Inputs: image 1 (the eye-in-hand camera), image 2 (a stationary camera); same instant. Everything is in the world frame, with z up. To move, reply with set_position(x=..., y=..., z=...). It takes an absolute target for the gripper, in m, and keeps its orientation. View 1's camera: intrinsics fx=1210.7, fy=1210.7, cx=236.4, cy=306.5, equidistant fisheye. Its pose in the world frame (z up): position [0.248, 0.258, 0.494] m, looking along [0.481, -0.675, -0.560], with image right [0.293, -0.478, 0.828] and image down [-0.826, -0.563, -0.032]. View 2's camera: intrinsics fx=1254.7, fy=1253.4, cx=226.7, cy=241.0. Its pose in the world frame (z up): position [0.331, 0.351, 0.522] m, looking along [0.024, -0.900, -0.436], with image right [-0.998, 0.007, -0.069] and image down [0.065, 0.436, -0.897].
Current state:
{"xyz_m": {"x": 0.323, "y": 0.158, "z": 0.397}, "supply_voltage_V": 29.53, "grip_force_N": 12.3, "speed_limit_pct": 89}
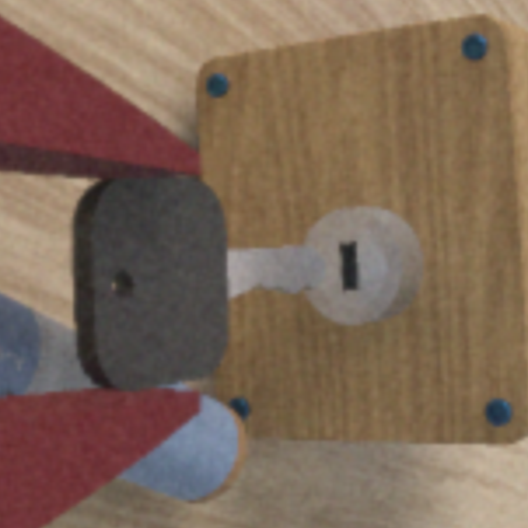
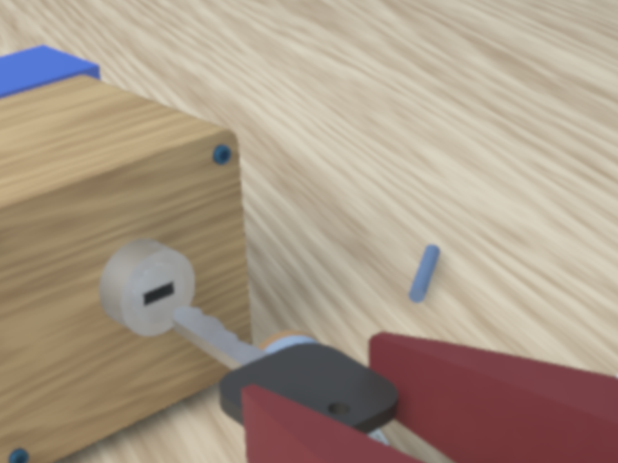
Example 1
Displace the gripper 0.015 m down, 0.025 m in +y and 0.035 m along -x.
set_position(x=0.288, y=0.183, z=0.382)

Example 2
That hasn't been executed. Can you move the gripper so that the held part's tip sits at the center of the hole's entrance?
set_position(x=0.327, y=0.153, z=0.399)
